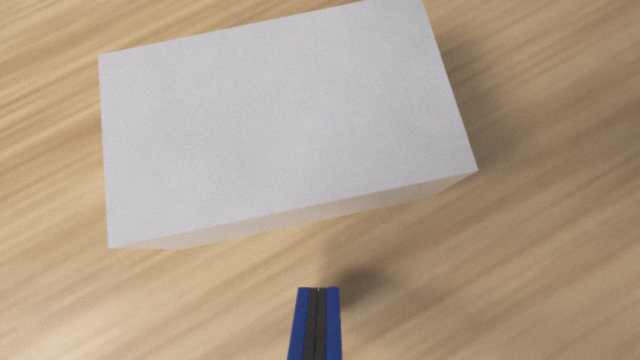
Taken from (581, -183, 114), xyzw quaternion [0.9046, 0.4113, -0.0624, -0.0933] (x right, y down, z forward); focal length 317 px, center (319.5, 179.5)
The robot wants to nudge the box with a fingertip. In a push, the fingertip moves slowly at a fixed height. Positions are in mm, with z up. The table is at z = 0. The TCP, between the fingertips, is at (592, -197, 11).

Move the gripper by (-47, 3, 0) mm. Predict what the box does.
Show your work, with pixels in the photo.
The push goes from (319, 310) to (234, 189).
In the photo, it goes mostly up.
The center of mass is at (286, 135). Projected to the push's height, it's at (289, 144).
The push's line passes left of the center of mass.
Pushing up, left of the center of mass, turns it clockwise.
Answer: It slides, and turns clockwise by about 25° (seen from above).

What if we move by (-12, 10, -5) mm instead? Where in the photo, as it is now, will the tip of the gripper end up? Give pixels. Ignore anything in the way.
(320, 257)
